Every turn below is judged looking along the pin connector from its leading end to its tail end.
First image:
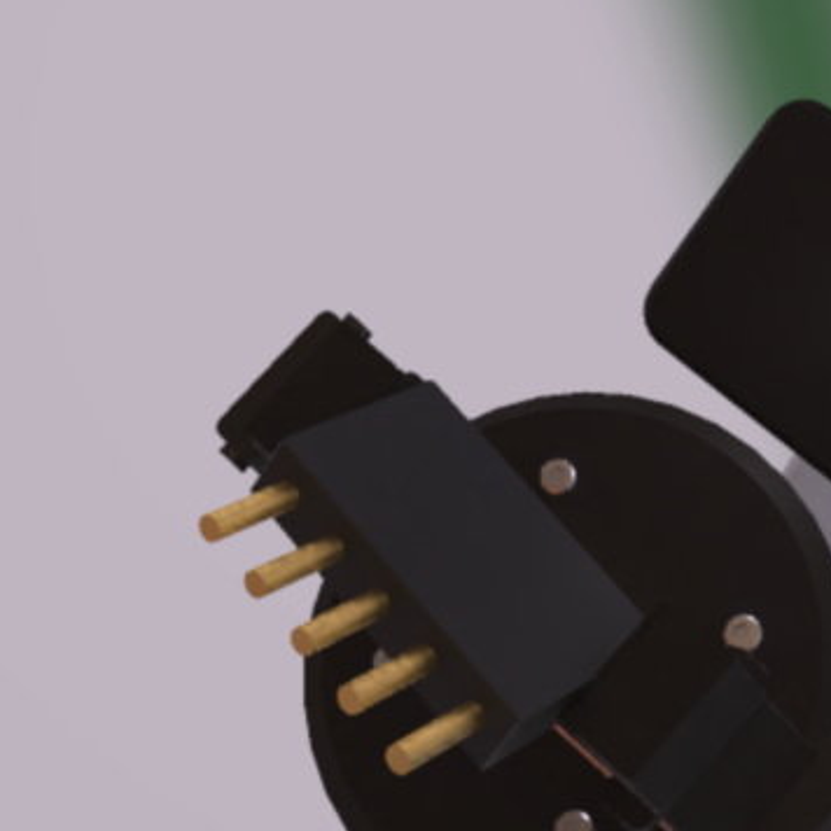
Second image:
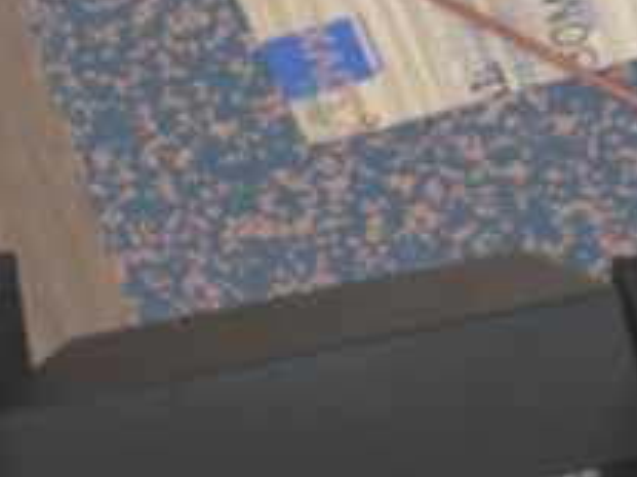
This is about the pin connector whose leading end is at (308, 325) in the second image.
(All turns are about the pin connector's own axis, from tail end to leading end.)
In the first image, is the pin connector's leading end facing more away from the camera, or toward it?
toward
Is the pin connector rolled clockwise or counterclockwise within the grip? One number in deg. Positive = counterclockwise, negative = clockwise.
-10
